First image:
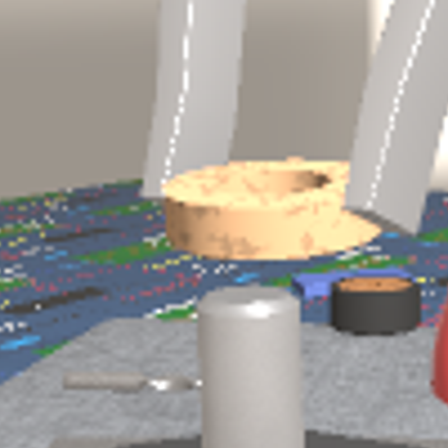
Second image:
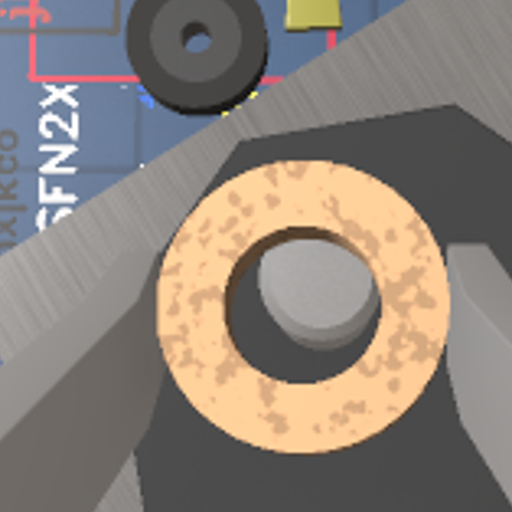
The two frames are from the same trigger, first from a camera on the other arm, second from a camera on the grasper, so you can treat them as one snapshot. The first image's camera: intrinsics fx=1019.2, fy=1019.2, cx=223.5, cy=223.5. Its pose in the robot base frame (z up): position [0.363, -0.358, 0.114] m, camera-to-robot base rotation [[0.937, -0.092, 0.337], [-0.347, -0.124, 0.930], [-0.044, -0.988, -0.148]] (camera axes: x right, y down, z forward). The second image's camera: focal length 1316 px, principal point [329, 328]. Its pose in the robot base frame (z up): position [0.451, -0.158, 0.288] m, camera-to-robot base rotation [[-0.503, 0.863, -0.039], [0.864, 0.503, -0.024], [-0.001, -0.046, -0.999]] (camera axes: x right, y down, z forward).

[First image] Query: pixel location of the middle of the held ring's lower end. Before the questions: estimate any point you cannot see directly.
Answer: [273, 229]
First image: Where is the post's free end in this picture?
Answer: [247, 294]
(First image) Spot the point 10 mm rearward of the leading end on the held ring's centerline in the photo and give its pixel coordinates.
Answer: [271, 182]
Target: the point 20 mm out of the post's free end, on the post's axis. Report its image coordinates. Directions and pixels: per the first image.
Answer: [243, 196]
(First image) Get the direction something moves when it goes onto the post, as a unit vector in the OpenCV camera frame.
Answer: [0.04, 0.99, 0.15]
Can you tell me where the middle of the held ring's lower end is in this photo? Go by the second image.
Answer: [307, 314]
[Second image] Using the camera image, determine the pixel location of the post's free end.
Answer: [321, 276]
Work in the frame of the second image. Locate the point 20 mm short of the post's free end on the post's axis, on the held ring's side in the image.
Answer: [320, 265]
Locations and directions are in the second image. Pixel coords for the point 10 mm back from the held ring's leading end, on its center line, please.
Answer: [302, 304]
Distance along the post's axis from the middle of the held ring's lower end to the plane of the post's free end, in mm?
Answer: 12 mm
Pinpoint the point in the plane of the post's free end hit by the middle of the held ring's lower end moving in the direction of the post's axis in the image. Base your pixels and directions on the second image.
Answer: [308, 318]
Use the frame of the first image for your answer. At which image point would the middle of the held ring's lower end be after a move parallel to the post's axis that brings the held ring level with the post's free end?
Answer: [276, 288]
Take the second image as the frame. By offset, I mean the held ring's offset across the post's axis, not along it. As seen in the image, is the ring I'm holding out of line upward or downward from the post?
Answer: downward
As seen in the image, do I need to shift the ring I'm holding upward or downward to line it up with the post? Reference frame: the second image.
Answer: upward
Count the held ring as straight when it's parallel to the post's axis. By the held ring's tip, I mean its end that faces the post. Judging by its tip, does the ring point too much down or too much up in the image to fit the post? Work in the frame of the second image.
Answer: down
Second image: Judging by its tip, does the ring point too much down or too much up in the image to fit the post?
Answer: down
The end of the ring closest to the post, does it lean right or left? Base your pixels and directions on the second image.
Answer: It leans right.
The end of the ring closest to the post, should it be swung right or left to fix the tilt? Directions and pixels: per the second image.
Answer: It should be swung left.
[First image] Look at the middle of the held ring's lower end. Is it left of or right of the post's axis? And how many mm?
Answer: right, 6 mm
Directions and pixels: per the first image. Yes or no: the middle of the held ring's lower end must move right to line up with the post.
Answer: no
